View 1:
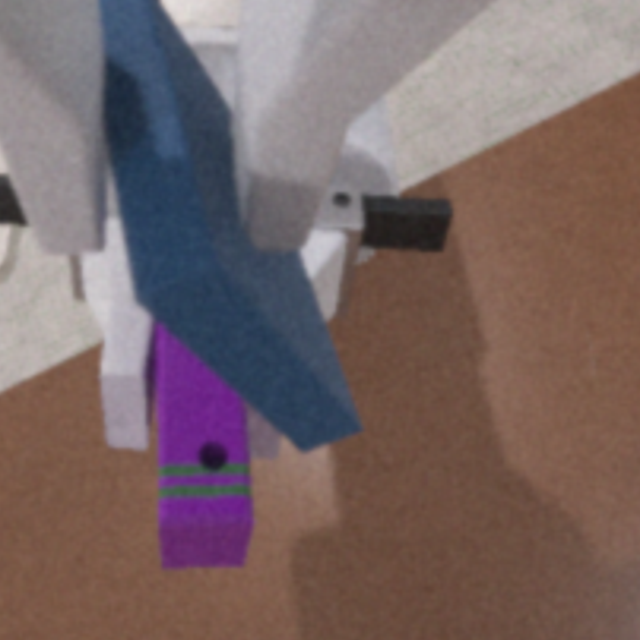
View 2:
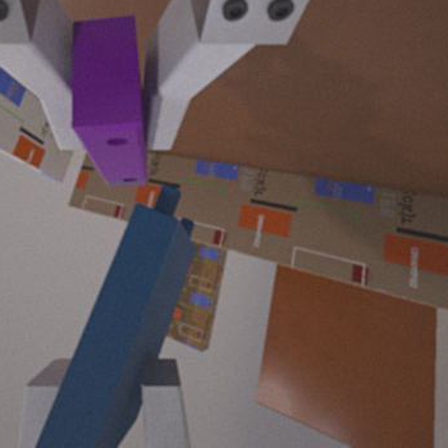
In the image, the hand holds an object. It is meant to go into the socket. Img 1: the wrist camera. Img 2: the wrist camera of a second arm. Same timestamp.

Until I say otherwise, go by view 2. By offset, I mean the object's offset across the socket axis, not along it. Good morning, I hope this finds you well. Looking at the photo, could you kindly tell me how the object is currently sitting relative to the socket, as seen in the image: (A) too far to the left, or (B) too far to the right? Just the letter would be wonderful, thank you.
B
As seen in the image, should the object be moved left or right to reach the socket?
Left
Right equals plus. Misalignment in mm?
15.3 mm
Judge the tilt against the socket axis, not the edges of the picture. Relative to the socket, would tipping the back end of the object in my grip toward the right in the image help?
Yes
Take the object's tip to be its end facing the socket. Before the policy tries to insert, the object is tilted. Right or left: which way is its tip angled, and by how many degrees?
Right, 26 degrees
